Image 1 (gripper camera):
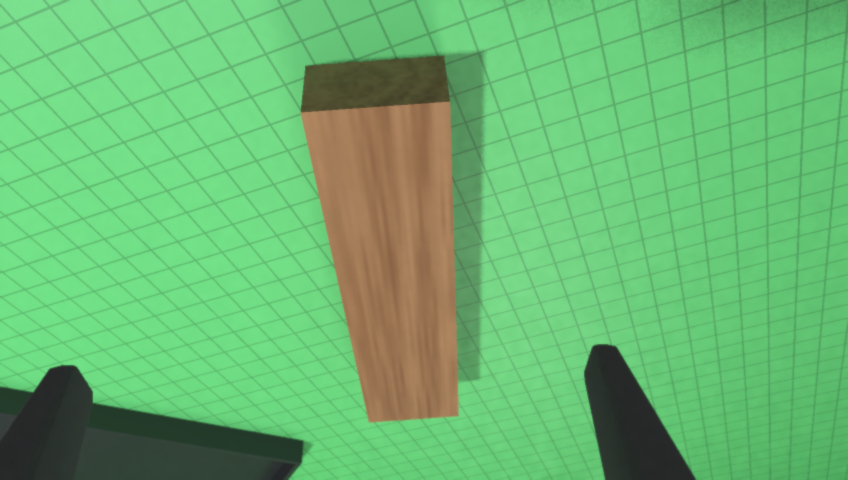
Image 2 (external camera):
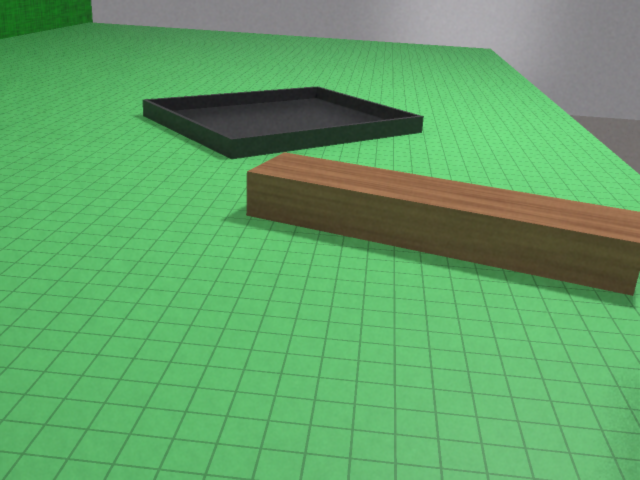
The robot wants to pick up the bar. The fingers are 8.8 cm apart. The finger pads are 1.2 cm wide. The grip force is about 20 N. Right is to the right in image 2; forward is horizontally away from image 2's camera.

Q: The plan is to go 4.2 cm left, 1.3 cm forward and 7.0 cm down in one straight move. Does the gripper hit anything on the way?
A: No.
